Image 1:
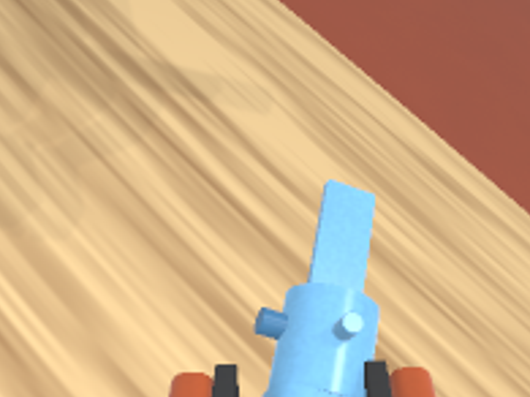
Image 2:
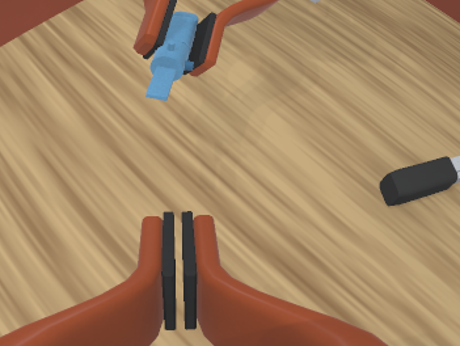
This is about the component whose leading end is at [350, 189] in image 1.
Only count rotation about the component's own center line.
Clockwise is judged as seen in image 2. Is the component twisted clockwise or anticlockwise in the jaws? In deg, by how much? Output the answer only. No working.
anticlockwise, 21.6°
